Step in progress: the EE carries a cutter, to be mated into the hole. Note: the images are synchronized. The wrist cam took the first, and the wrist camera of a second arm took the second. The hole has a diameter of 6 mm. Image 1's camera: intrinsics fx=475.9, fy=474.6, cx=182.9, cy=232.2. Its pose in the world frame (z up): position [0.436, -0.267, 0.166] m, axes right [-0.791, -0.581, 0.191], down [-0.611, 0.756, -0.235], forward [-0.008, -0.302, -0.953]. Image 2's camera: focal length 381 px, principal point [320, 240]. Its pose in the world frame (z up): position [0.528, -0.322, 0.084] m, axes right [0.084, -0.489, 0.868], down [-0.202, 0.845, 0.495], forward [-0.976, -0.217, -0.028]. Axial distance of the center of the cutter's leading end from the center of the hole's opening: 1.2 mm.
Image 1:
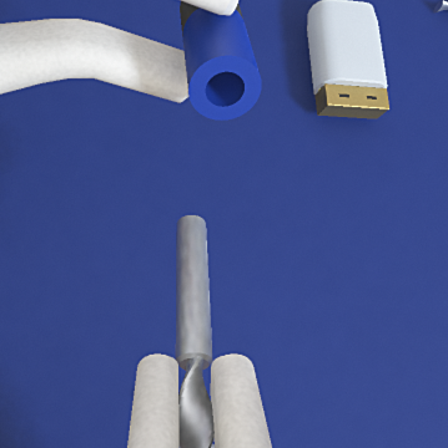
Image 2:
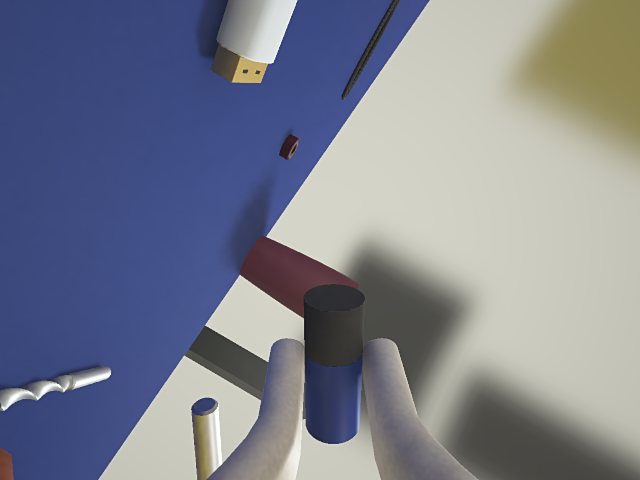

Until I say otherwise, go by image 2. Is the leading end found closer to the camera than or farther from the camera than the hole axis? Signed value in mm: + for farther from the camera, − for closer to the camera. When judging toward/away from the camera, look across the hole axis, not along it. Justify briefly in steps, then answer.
Image 2: leading end at [204, 404], hole at [332, 421]
Image 1: leading end at [191, 223], hole at [225, 89]
Let g be the gap along the axis, d the offset away from image 2's camera, and s the offset to the right in image 2
s ≈ -26.8 mm
In image 2 it looks -2.7 mm out along the axis: 0.73 g - 0.67 d - 0.15 s = -2.7
In image 1 it looks 23.1 mm out along the axis: 0.54 g + 0.6 d - 0.58 s = 23.1
Solving: g = 1.3 mm, d = 11.4 mm
So: 11.4
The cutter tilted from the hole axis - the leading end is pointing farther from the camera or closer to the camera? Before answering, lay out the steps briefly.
Leading end at [204, 404]
10 mm back along its center line: [207, 441]
If it were straight, that would be at [208, 439]
The difference has a component of 1.3 px closer to the camera
At about 3.49 px/mm, that's 1.3 / 3.49 = 0.4 mm
Its back end leans asin(0.4 / 10) = 2° that way, so its leading end points farther from the camera
So: Farther
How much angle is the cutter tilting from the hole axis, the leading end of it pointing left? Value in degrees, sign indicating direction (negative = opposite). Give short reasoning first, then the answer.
Leading end at [204, 404]
10 mm back along its center line: [207, 441]
If it were straight, that would be at [208, 439]
The difference has a component of 1.1 px left
At about 4.52 px/mm, that's 1.1 / 4.52 = 0.2 mm
Its back end leans asin(0.2 / 10) = 1° that way, so its leading end points right
So: -1
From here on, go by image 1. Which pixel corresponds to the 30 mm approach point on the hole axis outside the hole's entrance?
[254, 238]
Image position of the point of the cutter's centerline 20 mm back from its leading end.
[193, 310]
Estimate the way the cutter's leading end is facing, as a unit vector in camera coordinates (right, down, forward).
[-0.01, -0.75, 0.66]
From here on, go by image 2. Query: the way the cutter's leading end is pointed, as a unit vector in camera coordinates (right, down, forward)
[0.02, -0.96, -0.27]
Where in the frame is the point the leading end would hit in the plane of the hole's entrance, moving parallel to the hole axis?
[204, 399]
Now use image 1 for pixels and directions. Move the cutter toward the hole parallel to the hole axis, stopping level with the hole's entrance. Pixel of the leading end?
[190, 218]
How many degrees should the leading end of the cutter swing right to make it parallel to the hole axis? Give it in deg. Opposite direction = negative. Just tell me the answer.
-3
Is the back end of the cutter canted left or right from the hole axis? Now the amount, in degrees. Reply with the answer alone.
3 degrees left
